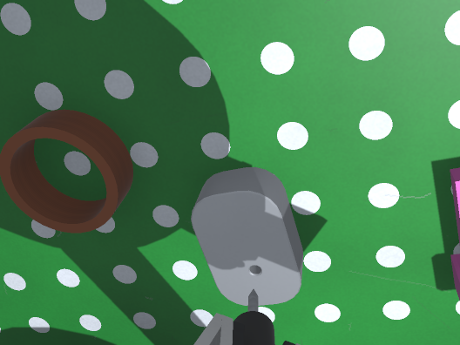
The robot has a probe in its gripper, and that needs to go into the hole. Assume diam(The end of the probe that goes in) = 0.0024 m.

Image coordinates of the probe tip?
(253, 289)
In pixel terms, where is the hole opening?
(255, 270)
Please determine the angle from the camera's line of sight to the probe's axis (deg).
30
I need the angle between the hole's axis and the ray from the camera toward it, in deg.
43
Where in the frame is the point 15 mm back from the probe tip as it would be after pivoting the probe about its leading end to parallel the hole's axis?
(243, 340)
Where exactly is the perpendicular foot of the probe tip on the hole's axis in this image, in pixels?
(250, 295)
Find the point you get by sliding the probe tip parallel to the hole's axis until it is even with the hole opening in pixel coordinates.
(258, 265)
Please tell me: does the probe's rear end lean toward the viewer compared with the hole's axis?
yes
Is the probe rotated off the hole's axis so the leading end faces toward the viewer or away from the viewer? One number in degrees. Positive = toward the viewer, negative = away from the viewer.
-16
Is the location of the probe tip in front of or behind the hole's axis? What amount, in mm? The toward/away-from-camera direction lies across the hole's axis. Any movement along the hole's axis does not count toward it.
2.1 mm in front
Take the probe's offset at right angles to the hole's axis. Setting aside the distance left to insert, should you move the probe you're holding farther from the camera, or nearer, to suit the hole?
Farther
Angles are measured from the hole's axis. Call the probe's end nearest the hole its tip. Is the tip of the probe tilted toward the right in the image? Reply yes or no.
no
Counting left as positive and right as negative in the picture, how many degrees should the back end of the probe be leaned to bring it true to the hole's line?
5°
